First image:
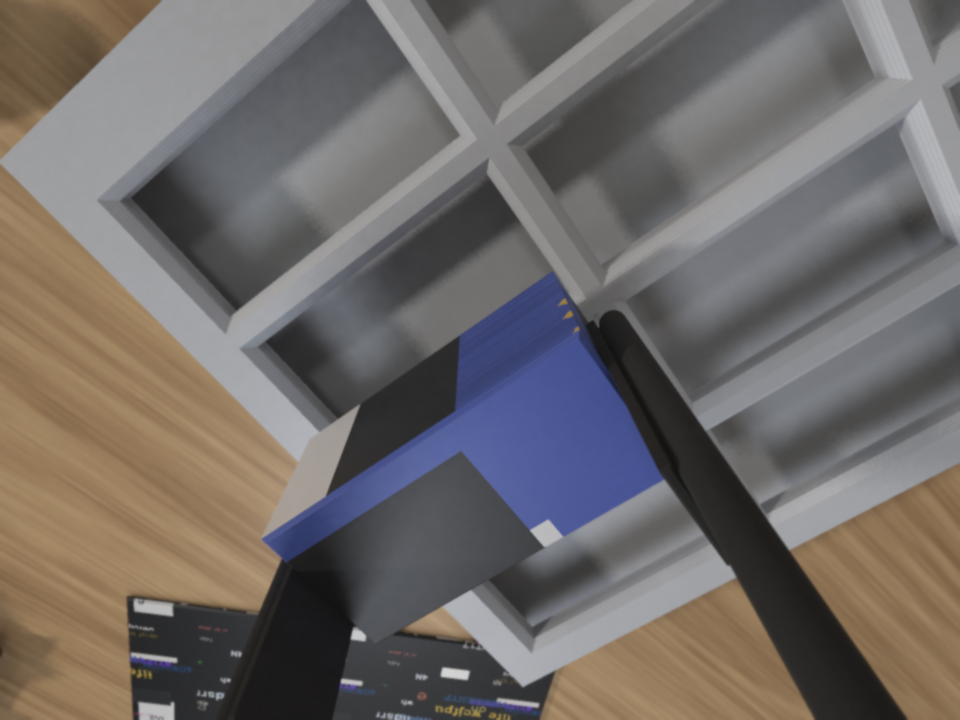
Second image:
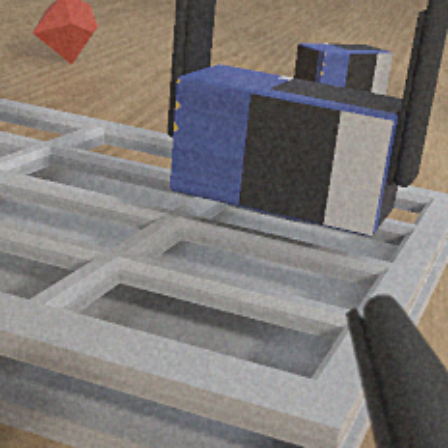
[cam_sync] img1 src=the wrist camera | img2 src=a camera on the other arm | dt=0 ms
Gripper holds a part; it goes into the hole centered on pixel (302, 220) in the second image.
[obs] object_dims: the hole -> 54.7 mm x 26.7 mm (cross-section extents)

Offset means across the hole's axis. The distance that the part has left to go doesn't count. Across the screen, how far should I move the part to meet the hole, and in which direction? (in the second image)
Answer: 5.8 mm to the right
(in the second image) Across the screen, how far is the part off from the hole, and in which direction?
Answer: 5.8 mm to the left
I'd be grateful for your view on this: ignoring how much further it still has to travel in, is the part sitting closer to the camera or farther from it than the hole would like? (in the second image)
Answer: closer
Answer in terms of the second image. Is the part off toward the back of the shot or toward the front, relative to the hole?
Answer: Toward the front
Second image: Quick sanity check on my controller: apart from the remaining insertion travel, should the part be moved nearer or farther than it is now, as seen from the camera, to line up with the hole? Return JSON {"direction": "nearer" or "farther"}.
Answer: {"direction": "farther"}
